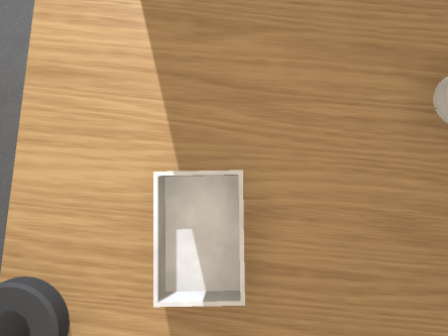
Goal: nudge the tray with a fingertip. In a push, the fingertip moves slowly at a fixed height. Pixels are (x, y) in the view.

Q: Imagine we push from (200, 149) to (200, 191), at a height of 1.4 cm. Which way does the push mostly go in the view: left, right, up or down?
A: down

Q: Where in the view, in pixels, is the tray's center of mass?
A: (201, 234)

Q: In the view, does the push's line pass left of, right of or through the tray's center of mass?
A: Through it

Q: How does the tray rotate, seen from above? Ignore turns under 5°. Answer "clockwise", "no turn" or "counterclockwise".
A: no turn
